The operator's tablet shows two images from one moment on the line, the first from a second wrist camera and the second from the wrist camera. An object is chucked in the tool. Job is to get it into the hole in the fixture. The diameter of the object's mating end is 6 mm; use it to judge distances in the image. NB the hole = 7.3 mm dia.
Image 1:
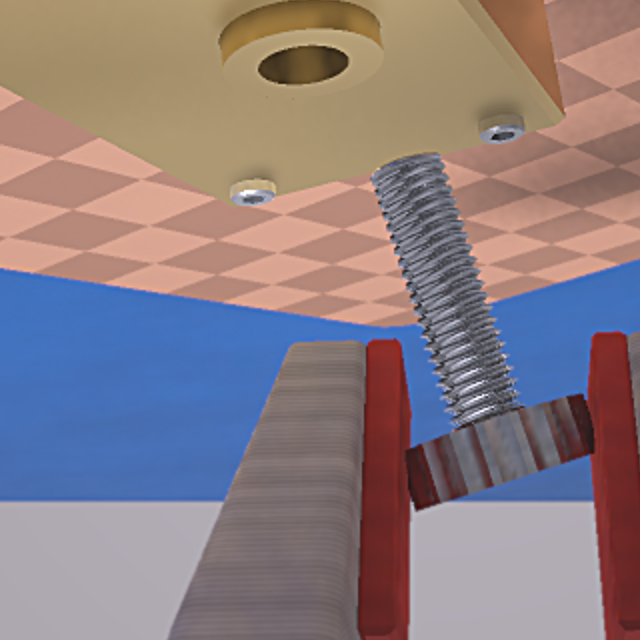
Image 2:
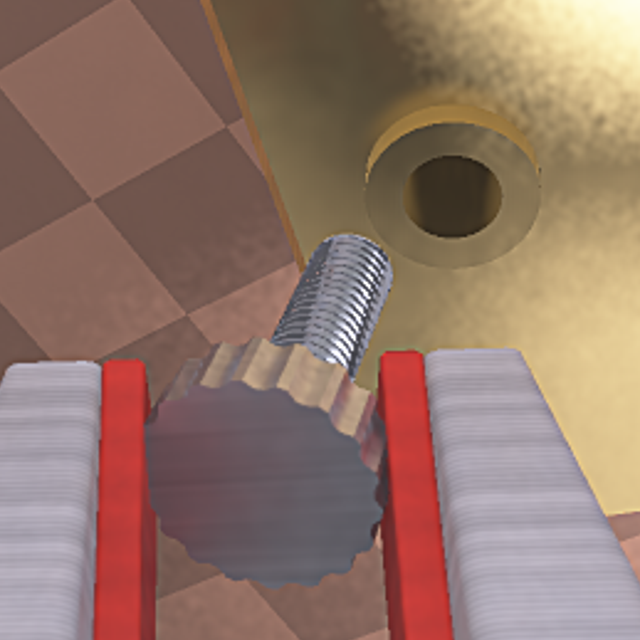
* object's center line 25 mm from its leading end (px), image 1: (509, 480)
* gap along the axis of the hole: 9.6 mm
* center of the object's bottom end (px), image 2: (352, 269)
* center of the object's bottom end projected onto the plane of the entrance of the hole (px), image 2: (358, 195)
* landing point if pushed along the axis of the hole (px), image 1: (389, 52)

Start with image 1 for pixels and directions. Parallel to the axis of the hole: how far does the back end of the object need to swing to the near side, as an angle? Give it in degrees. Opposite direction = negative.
4

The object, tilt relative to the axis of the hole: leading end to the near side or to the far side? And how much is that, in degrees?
near side, 4°

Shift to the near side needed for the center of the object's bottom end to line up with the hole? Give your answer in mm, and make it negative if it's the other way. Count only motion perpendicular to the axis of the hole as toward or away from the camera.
-0.4
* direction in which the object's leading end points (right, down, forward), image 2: [0.31, -0.47, 0.83]
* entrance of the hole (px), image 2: (452, 197)
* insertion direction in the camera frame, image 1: [-0.14, -0.95, 0.29]
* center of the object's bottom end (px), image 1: (405, 165)
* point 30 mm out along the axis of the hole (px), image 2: (453, 475)
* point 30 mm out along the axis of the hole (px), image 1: (349, 442)
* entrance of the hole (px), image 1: (303, 65)

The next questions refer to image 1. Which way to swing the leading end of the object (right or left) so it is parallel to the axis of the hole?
right

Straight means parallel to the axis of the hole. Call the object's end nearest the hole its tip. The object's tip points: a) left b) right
a
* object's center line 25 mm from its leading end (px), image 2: (255, 487)

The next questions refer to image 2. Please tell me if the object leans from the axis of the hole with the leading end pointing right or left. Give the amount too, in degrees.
right, 10°

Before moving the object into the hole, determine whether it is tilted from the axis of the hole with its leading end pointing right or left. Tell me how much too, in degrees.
right, 10°

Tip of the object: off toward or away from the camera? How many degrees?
Away, 5°
